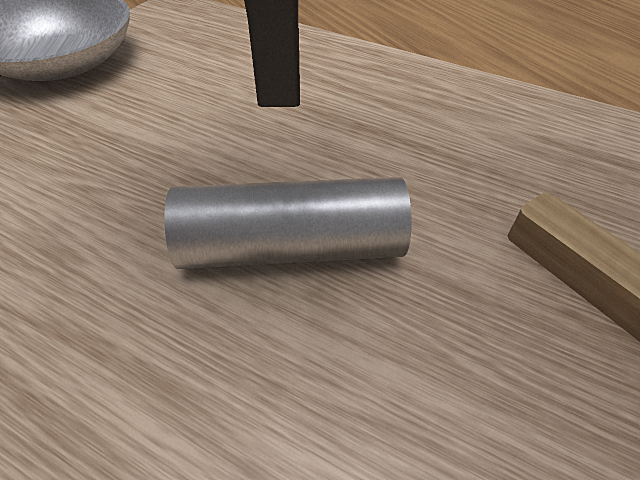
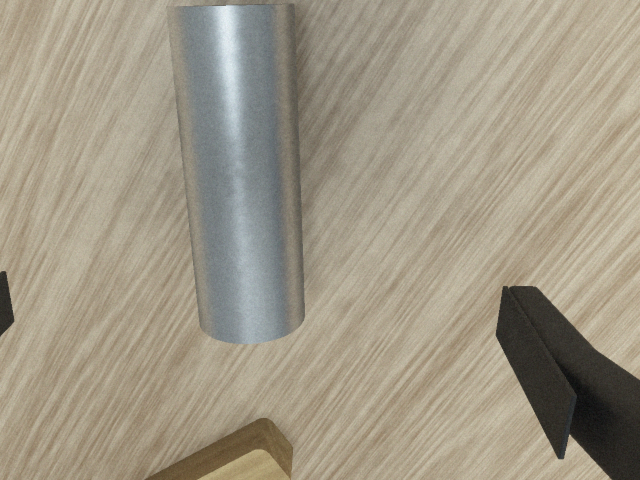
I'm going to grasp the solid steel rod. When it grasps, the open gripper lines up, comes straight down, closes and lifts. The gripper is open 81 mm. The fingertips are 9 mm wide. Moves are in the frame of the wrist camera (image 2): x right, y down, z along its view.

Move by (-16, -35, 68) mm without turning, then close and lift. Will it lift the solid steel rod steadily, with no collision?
Yes
